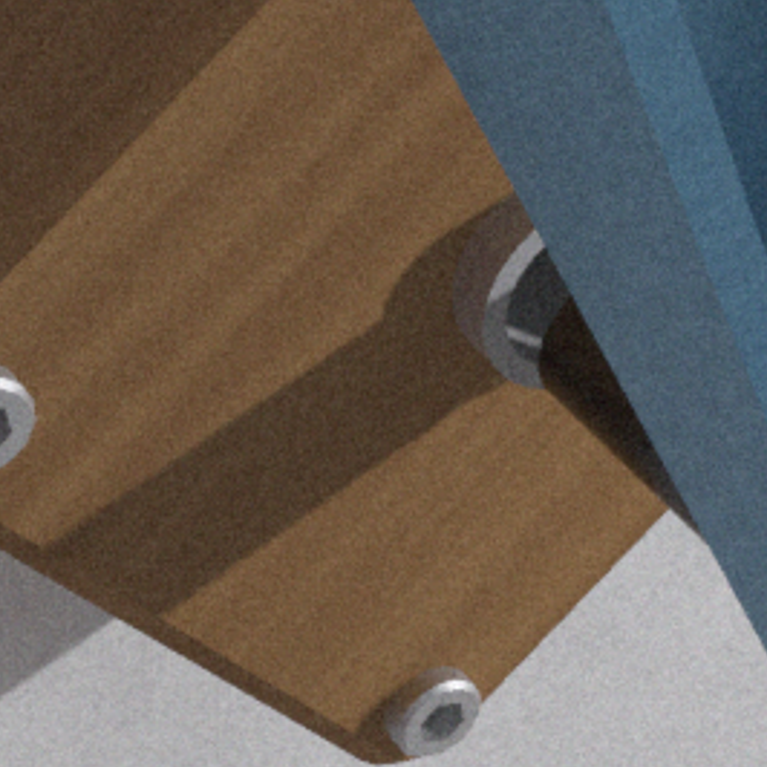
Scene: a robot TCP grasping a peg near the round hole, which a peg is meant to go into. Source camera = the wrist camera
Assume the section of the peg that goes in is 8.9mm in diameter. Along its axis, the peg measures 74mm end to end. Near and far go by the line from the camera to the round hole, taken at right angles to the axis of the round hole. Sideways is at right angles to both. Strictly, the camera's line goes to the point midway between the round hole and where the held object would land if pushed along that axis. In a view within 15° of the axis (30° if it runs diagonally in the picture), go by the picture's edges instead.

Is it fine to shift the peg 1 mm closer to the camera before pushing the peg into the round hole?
Not yet. Swing the peg's back end 5 degrees closer to the camera, pivoting on its tip. Then make that move, and push it straight in.
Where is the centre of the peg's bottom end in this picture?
[605, 332]
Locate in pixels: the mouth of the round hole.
[579, 294]
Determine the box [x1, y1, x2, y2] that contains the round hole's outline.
[506, 220, 651, 366]
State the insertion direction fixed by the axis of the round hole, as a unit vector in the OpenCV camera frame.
[-0.62, -0.62, 0.48]
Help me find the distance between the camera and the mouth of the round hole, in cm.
16.8 cm
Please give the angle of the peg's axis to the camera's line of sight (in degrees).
55 degrees
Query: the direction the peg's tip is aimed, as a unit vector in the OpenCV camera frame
[-0.66, -0.63, 0.40]
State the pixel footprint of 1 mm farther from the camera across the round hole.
12.6
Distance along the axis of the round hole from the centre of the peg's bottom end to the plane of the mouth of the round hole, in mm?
2 mm
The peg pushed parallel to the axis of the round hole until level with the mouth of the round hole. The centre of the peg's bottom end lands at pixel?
[583, 310]
